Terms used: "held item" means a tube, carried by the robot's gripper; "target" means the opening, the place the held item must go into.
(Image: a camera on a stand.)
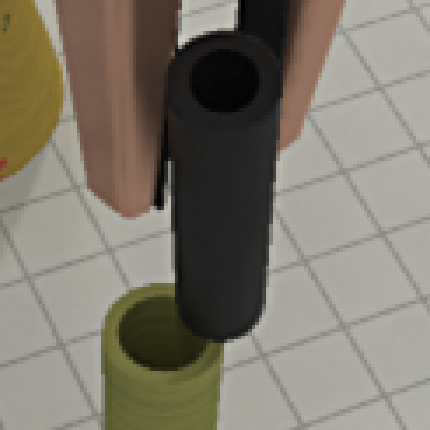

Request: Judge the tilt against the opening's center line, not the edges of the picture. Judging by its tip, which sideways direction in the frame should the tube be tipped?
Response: Left

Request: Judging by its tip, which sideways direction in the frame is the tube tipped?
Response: Right

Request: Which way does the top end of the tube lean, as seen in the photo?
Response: Left

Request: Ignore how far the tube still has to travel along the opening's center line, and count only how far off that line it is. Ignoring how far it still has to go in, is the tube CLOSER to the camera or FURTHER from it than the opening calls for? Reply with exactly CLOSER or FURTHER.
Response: FURTHER

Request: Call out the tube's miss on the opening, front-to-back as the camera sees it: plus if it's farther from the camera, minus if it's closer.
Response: +3.1 mm

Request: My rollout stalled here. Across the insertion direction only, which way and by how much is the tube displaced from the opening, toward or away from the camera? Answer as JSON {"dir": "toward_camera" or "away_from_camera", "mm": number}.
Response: {"dir": "away_from_camera", "mm": 3.1}

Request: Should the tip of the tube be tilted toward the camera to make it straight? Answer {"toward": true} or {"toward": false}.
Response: {"toward": true}

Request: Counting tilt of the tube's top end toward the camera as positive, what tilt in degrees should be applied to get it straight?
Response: -15°

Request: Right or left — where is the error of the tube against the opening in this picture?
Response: Right
